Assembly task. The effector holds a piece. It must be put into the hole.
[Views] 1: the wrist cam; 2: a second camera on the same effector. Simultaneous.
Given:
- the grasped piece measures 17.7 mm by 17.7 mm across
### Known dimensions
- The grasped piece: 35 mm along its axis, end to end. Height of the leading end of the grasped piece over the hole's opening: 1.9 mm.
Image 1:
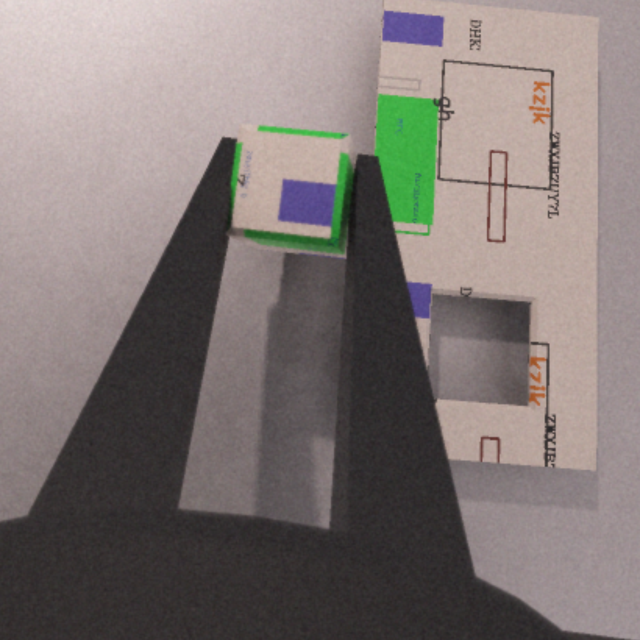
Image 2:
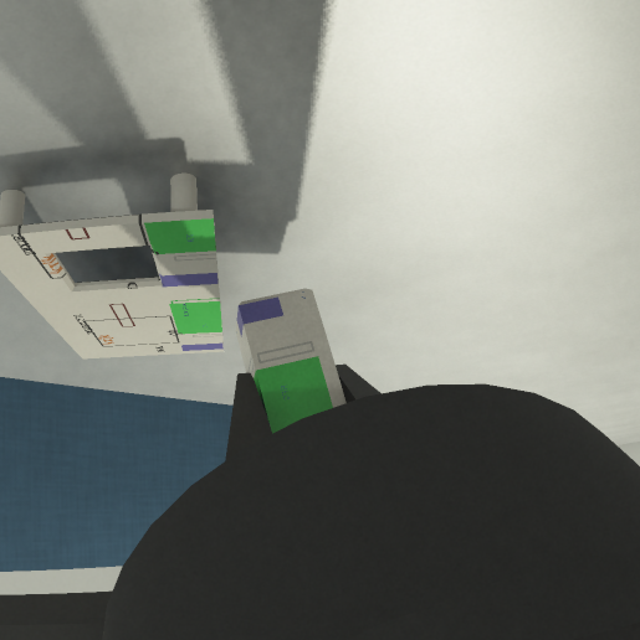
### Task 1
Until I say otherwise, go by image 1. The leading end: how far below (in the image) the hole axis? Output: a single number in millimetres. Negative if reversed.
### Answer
-26.6

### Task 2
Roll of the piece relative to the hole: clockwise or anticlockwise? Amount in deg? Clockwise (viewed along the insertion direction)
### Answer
clockwise, 3°

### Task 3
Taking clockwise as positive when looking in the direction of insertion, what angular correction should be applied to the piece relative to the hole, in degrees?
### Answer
-3°

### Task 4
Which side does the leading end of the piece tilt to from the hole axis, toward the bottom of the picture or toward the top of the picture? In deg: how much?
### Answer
up, 1°

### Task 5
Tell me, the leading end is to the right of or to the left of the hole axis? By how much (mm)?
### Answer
left, 33.0 mm

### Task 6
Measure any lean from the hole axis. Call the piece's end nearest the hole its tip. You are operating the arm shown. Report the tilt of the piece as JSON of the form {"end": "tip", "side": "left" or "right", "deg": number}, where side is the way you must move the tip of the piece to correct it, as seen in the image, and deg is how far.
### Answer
{"end": "tip", "side": "left", "deg": 11}

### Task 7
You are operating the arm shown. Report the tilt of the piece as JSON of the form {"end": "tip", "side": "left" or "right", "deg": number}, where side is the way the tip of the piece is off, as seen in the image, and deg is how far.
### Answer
{"end": "tip", "side": "right", "deg": 11}

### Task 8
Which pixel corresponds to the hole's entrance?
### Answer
(481, 349)

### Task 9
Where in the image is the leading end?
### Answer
(309, 209)

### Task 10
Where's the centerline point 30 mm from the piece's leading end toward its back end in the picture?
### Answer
(290, 187)

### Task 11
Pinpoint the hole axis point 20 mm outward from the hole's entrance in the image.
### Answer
(515, 352)

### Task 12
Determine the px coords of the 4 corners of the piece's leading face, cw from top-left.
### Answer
(276, 166), (353, 174), (344, 253), (266, 243)

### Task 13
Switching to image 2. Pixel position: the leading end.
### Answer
(270, 307)

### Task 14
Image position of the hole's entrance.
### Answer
(108, 270)

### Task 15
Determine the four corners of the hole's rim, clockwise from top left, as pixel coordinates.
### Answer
(50, 255), (148, 247), (160, 284), (74, 290)

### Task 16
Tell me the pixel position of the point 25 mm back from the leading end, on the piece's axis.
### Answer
(298, 404)

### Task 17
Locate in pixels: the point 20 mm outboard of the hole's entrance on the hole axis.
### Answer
(107, 362)

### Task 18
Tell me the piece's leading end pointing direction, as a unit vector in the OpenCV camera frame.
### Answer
[-0.23, -0.94, 0.27]

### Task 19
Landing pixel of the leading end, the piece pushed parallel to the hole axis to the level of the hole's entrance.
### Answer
(270, 299)

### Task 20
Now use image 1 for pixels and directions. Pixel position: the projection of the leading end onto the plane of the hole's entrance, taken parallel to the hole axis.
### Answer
(308, 210)

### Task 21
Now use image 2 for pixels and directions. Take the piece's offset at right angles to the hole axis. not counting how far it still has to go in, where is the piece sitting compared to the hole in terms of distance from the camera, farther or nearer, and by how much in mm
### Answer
farther, 22.0 mm

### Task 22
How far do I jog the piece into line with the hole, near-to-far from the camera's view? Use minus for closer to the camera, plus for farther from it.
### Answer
-22.0 mm

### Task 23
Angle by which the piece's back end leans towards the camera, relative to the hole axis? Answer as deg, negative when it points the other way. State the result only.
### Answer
3

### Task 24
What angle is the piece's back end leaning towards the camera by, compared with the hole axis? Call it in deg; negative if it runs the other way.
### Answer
3
